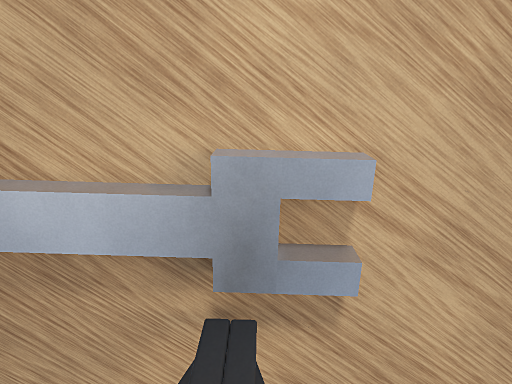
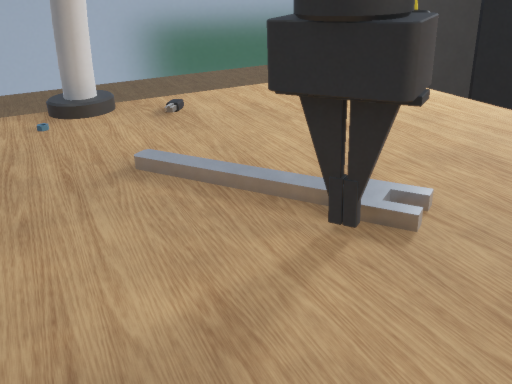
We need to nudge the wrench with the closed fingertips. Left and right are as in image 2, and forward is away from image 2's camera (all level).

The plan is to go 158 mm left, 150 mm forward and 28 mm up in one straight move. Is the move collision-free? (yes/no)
yes
